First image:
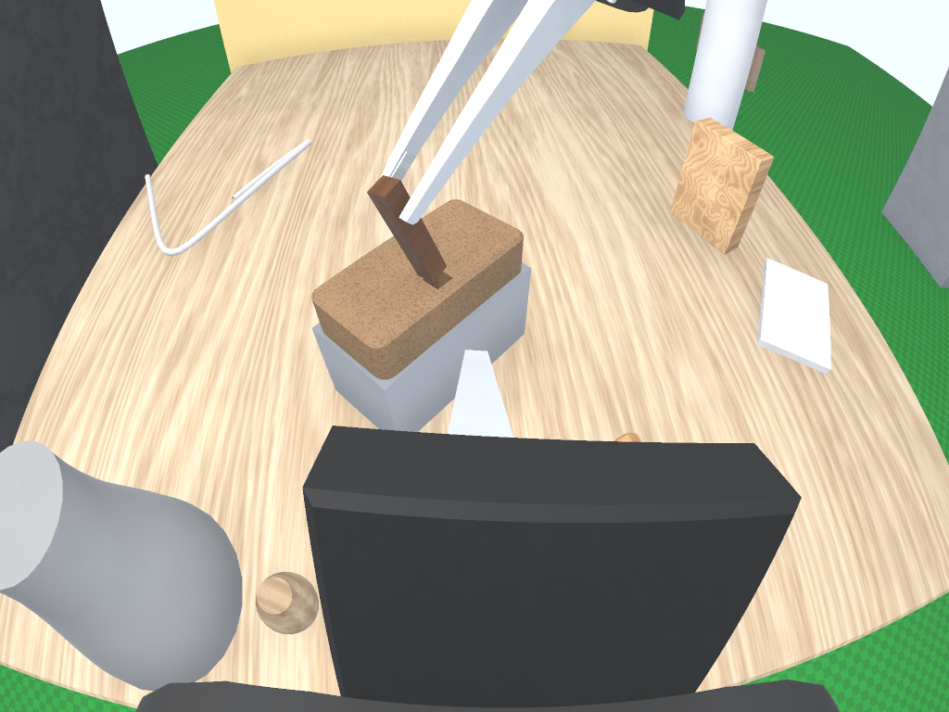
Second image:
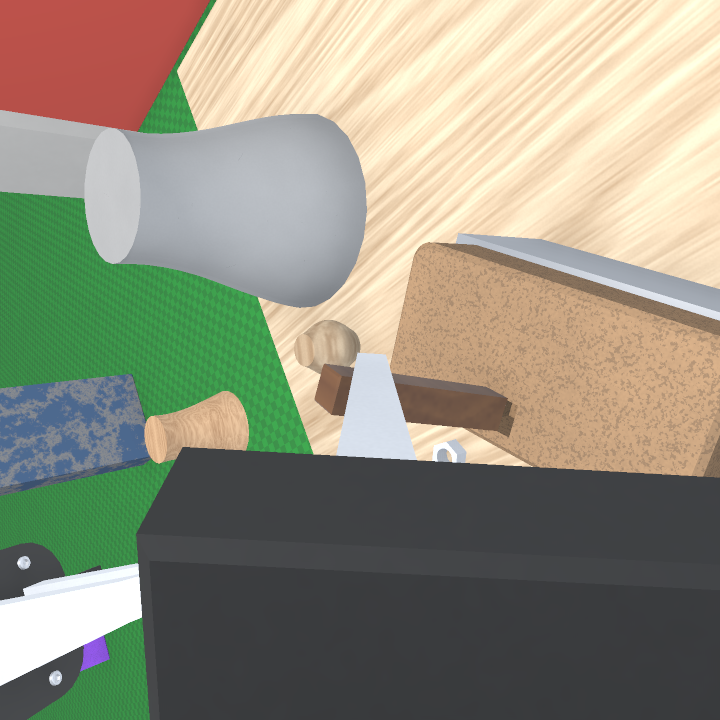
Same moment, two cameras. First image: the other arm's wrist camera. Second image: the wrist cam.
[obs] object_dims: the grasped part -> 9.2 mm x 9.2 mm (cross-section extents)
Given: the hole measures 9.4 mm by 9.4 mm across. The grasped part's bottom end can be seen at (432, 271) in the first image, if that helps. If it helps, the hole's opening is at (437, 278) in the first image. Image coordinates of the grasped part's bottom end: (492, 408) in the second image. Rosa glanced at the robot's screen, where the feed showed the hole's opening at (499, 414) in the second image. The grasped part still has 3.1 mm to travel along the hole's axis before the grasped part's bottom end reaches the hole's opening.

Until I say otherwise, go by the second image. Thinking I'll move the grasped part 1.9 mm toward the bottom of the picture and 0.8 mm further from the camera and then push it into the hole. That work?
Not yet. Tilt the grasped part's tail end 16 deg toward the bottom of the picture and 9 deg nearer to the camera, pivoting on its tip. Roll it 4 deg clockwise, as seen from its tail end. Then make that move, and push it straight in.
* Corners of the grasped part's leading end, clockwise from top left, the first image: (431, 261), (445, 267), (434, 282), (420, 275)
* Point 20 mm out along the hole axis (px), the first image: (434, 242)
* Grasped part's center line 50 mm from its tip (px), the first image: (383, 186)
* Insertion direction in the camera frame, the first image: [0.01, 0.61, 0.79]
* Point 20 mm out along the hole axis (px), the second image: (453, 426)
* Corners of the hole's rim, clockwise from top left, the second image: (489, 391), (518, 405), (508, 437), (481, 422)
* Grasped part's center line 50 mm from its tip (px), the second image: (328, 388)
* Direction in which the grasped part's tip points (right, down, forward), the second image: [0.84, 0.13, 0.52]
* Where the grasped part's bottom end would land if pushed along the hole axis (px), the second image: (499, 407)
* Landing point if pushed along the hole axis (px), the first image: (433, 277)
